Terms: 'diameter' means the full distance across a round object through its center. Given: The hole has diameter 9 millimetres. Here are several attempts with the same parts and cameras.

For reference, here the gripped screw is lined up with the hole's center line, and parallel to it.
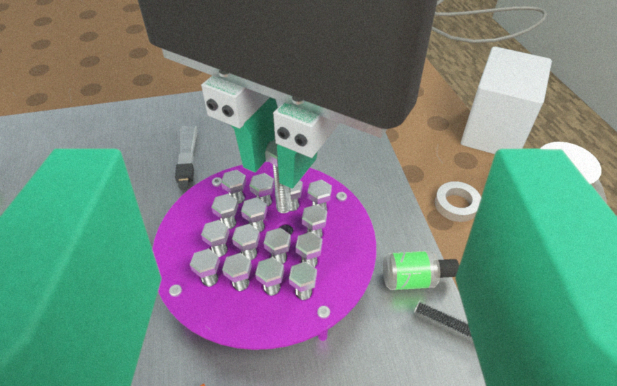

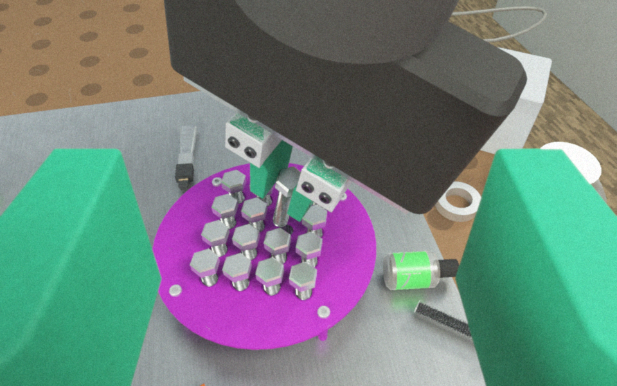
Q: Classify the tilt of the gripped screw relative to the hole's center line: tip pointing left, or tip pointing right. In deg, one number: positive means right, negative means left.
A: -9
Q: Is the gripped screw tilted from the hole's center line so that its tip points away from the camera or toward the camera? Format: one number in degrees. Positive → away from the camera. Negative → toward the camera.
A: 12
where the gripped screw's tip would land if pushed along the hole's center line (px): [281, 234]

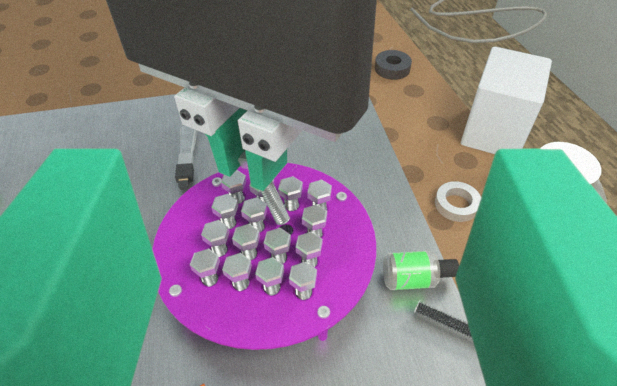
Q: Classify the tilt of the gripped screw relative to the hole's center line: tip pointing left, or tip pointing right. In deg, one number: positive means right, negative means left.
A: 18
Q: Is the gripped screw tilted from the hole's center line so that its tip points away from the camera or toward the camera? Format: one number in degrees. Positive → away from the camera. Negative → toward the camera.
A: -18
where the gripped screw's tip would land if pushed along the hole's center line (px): [283, 232]

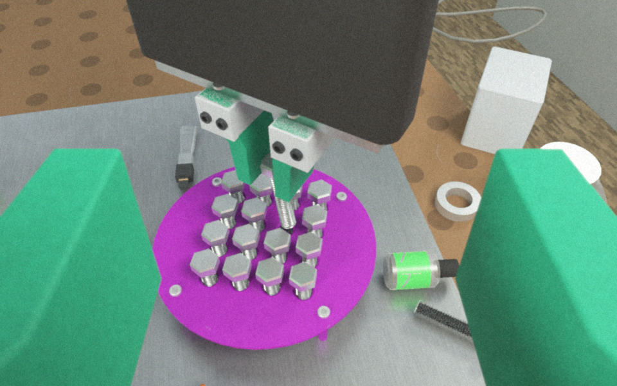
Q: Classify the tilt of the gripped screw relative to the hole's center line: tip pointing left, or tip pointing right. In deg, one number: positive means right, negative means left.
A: 6
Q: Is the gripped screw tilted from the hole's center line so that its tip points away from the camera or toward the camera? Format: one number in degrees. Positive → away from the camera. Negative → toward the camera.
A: -4
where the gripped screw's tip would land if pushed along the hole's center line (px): [289, 244]

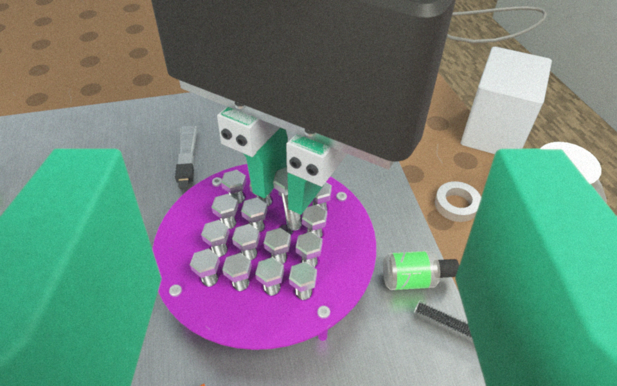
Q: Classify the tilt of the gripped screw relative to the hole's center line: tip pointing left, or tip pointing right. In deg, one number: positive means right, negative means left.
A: 3
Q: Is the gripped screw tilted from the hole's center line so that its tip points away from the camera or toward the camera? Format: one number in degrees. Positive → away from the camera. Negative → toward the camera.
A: 5
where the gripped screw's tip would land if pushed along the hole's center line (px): [294, 229]

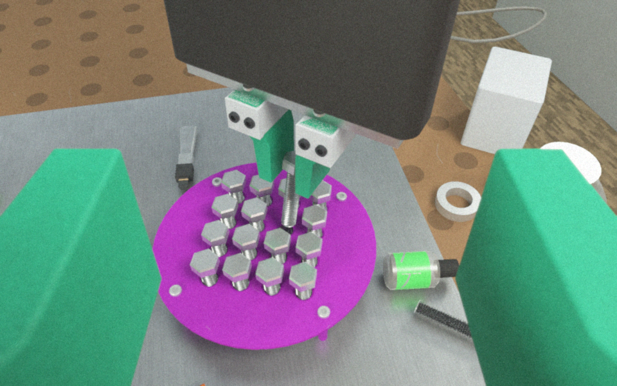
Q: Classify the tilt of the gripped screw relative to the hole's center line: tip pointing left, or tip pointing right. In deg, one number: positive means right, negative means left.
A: -8
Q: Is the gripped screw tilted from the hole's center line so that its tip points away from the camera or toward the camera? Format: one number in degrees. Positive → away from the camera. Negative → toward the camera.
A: -8
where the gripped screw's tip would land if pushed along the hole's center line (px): [289, 232]

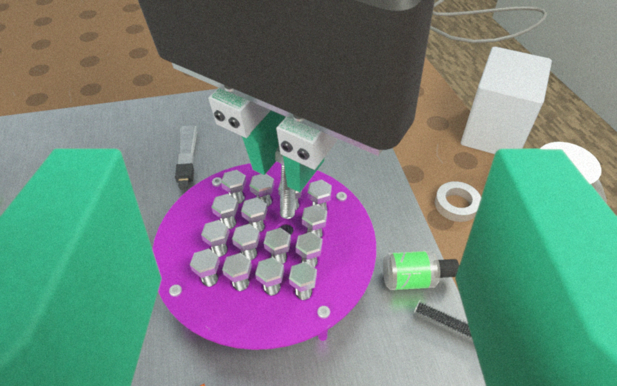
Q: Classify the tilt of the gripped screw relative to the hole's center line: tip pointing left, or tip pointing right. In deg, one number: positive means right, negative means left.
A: -4
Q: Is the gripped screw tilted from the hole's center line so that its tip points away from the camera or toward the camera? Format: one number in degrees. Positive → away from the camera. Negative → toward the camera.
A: -6
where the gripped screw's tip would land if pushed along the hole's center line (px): [288, 228]

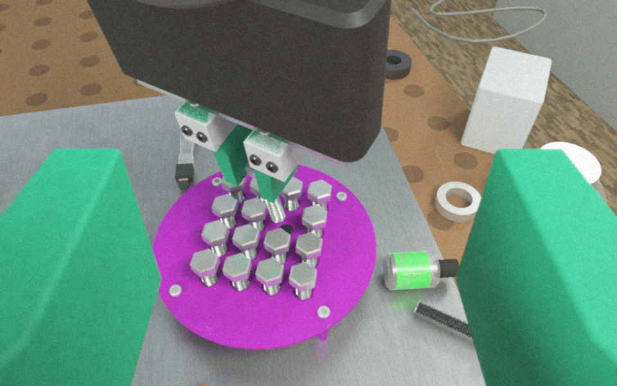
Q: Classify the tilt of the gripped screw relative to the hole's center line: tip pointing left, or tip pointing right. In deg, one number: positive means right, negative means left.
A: 9
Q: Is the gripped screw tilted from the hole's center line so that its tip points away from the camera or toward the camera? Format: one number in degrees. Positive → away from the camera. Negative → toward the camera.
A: 0
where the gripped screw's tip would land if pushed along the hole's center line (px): [279, 230]
